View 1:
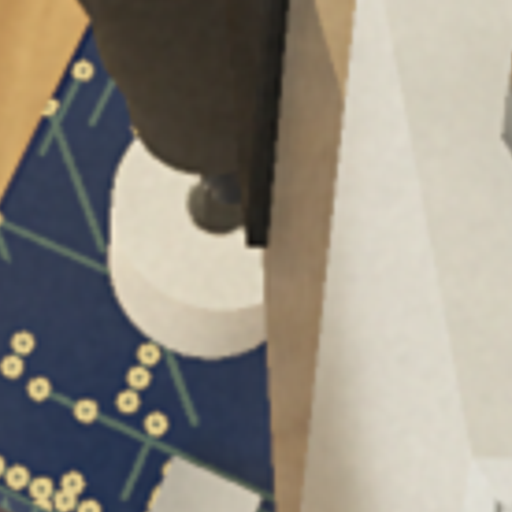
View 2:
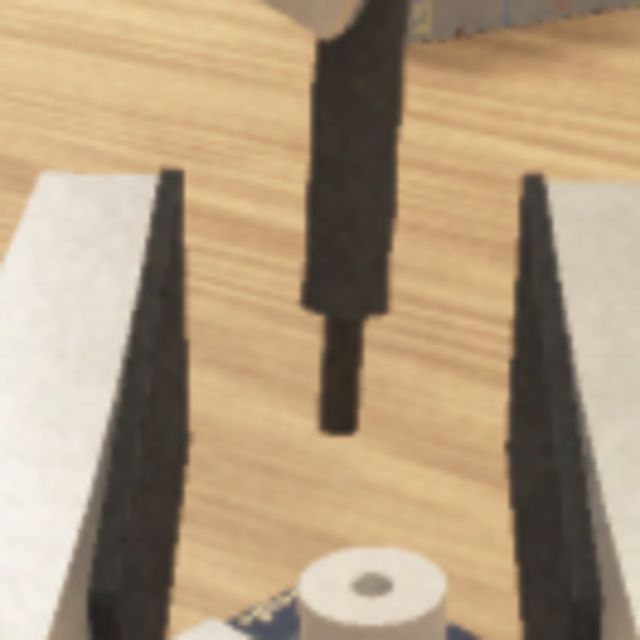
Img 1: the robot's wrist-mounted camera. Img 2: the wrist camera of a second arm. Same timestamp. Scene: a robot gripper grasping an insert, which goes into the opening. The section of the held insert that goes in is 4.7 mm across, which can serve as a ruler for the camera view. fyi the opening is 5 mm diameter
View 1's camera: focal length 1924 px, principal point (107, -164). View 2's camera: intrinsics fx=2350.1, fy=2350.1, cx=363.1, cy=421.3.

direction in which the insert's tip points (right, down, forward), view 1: [0.18, 0.48, 0.86]
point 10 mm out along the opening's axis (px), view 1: (227, 162)
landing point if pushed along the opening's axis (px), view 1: (217, 252)
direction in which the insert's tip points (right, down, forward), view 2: [-0.06, 0.95, 0.30]
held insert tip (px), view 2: (337, 430)
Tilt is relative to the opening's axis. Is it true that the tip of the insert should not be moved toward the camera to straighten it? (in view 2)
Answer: Yes
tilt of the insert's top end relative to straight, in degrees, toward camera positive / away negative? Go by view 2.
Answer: -10°
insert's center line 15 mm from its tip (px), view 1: (206, 96)
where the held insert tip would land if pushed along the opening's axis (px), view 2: (341, 577)
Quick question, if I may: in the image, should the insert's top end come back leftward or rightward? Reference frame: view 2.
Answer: It should come back 5° leftward.
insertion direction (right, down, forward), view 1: [-0.01, 0.48, 0.88]
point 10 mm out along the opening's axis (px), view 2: (371, 510)
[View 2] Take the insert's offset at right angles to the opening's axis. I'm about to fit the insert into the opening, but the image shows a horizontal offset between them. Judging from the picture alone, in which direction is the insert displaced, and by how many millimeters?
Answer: Left, 4 mm.
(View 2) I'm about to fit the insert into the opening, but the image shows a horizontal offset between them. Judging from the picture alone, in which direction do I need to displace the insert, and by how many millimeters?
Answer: Right, 4 mm.
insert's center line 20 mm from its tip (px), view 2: (347, 257)
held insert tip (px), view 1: (234, 173)
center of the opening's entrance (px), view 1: (219, 203)
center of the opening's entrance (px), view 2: (372, 584)
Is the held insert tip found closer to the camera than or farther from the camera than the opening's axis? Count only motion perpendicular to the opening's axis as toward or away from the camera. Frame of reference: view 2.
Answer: farther
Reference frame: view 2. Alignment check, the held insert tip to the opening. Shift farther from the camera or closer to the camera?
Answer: closer
